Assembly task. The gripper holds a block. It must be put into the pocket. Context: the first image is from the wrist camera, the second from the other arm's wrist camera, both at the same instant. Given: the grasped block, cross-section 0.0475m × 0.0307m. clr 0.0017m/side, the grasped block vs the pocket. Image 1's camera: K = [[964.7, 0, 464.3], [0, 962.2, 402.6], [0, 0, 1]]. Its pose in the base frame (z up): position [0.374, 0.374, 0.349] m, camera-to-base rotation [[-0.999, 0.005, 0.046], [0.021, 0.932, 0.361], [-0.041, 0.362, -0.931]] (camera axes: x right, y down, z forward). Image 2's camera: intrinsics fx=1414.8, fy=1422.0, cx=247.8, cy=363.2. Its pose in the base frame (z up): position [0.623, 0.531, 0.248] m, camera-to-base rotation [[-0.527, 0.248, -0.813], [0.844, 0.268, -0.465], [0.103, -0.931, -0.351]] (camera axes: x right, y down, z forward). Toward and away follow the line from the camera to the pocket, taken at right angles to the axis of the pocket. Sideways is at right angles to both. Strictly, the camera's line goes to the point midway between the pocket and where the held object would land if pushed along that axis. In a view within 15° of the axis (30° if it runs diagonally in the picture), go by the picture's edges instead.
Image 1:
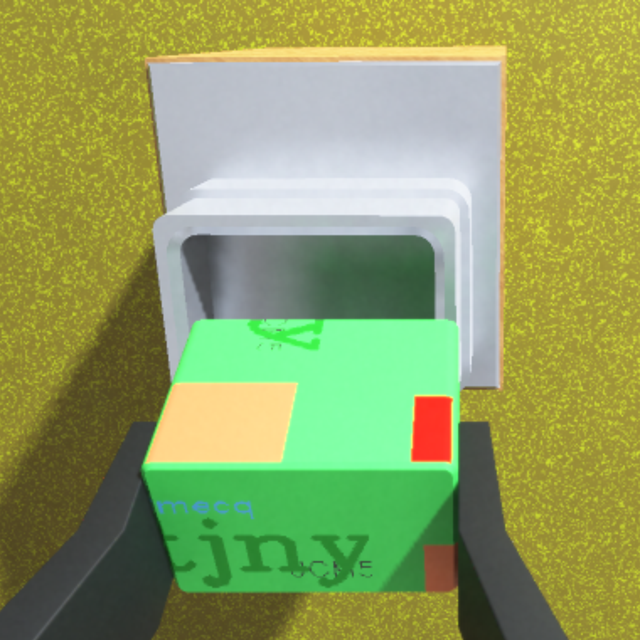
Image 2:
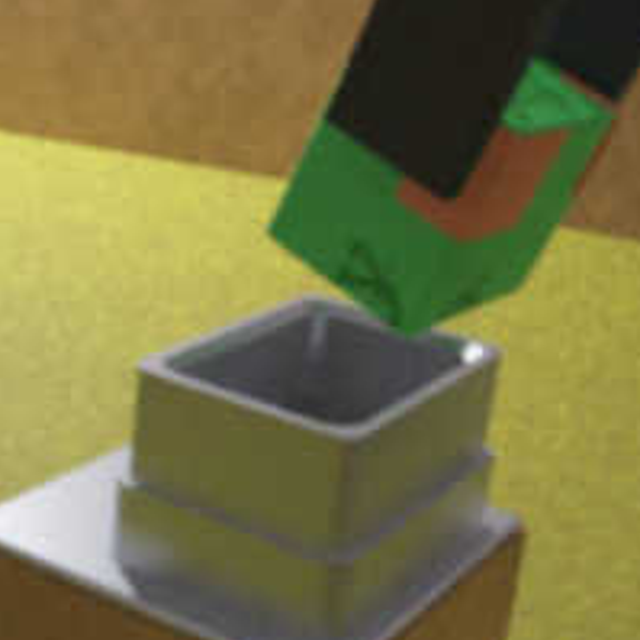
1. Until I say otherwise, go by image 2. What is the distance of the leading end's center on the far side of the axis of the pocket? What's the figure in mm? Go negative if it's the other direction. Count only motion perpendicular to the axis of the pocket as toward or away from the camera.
3.4

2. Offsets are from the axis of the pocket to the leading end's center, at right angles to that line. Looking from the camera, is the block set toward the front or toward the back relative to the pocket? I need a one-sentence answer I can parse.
It is set toward the back.

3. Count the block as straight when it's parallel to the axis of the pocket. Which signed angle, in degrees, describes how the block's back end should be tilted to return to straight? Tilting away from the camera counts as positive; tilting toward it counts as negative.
+7°

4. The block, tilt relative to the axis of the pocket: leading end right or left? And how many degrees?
19 degrees left

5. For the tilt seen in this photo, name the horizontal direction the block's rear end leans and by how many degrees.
Right, 19°

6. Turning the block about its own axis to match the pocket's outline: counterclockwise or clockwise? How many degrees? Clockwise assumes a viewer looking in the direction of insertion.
1 degree counterclockwise
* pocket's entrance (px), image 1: (309, 321)
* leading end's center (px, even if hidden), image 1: (332, 384)
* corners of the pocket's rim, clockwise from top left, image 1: (174, 236), (433, 237), (436, 401), (193, 398)
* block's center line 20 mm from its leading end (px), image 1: (320, 458)
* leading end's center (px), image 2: (398, 264)
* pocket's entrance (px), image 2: (329, 356)
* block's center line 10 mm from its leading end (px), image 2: (424, 215)
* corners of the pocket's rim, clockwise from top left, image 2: (165, 365), (317, 301), (477, 347), (342, 425)
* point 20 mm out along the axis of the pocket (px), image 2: (343, 246)
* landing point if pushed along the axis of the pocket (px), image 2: (384, 357)
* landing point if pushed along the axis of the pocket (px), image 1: (346, 355)

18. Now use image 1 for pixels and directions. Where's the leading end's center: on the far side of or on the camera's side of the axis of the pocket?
far side

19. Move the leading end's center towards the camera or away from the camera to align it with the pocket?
towards
